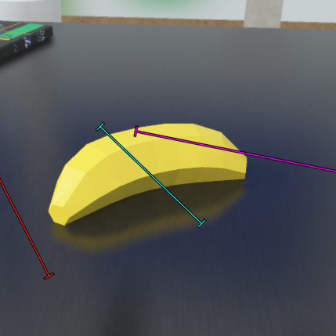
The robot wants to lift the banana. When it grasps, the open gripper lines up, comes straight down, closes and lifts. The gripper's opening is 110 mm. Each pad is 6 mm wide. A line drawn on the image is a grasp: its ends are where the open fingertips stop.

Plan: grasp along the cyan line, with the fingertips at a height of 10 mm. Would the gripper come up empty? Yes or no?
No
